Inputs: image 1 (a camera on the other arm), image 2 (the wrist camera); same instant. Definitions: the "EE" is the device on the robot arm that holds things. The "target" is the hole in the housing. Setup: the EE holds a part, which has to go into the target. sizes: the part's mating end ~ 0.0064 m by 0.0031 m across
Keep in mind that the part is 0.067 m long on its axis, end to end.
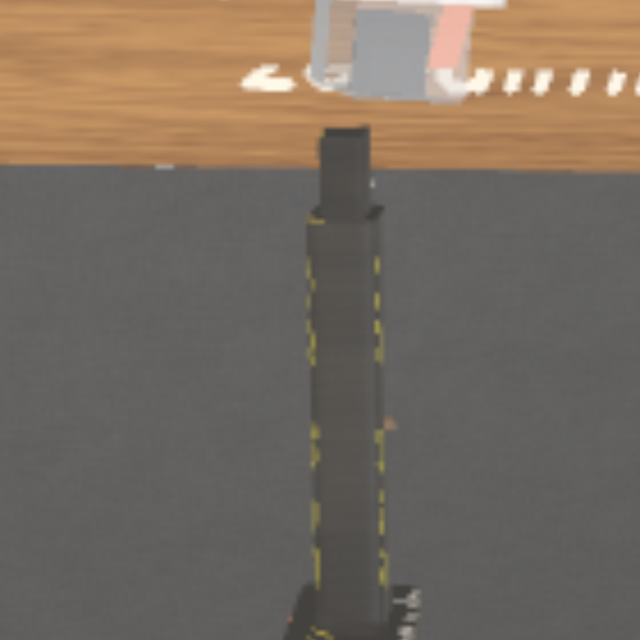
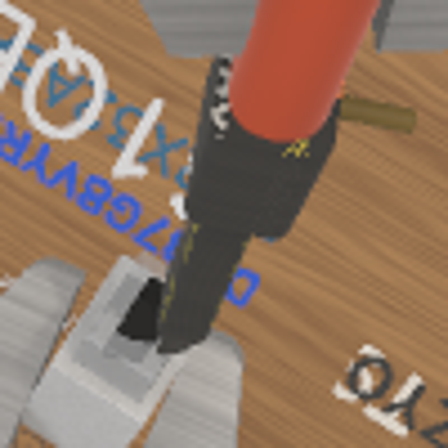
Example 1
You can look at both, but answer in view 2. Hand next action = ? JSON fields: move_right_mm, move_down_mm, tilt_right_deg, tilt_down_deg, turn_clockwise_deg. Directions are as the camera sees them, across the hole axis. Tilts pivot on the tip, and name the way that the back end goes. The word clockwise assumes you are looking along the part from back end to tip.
{"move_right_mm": -1.8, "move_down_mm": -2.4, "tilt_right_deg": 5, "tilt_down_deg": 3, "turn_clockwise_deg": 20}
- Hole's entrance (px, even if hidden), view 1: (384, 93)
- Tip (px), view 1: (344, 132)
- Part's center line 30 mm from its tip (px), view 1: (353, 562)
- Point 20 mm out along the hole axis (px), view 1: (358, 382)
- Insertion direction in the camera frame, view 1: [0.06, -0.99, -0.13]
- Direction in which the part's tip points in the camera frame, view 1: [-0.04, -0.99, -0.14]
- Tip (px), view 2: (177, 328)
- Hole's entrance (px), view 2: (150, 313)
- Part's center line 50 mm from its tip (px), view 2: (291, 45)
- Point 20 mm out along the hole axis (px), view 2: (207, 230)
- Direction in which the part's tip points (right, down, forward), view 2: [-0.05, 0.41, 0.91]
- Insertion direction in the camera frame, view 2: [-0.14, 0.35, 0.92]
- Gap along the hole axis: 0.3 cm
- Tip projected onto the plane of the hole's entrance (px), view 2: (169, 338)
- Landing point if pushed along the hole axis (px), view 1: (347, 92)
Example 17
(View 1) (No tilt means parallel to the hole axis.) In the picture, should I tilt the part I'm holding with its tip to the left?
No
